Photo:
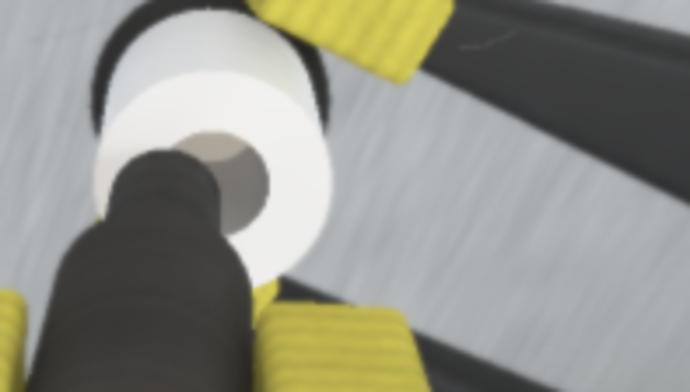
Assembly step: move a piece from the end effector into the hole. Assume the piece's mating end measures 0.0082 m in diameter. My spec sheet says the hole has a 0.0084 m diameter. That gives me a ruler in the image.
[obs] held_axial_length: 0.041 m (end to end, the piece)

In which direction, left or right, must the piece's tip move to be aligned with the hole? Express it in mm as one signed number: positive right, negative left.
3
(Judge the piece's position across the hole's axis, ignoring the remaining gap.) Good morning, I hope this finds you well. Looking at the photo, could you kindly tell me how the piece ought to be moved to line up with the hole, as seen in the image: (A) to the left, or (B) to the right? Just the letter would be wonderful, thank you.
B
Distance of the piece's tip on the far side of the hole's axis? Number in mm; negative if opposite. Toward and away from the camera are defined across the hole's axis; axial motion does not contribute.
1
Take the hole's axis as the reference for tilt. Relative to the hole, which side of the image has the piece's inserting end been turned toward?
Right
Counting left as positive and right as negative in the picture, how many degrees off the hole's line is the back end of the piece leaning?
2°
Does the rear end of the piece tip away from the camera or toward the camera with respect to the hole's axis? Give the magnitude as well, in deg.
away, 1°
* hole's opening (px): (212, 185)
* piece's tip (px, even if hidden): (165, 199)
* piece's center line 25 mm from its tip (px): (145, 352)
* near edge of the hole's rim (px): (213, 130)
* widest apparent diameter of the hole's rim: 115 px
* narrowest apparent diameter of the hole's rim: 107 px
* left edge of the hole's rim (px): (155, 184)
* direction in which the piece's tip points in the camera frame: [0.05, -0.32, 0.95]
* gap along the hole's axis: 0 mm
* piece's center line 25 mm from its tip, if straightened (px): (158, 344)
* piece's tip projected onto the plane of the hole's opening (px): (165, 198)
